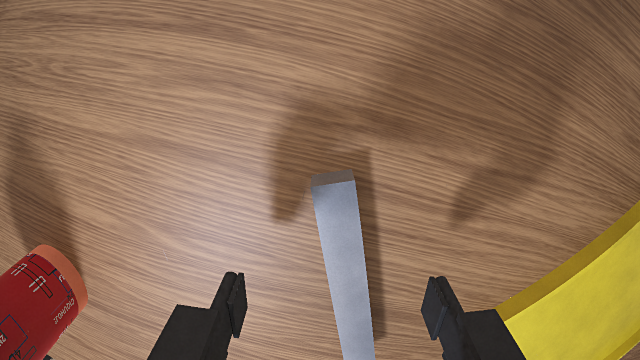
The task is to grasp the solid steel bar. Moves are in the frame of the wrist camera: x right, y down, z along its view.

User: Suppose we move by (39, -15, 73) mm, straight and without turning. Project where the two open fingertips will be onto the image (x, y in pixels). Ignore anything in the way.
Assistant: (327, 233) and (444, 235)

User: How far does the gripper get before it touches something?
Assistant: About 50 mm

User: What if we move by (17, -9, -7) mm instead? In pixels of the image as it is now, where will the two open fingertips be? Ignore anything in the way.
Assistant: (280, 278) and (464, 277)

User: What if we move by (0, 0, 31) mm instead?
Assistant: (258, 271) and (407, 275)
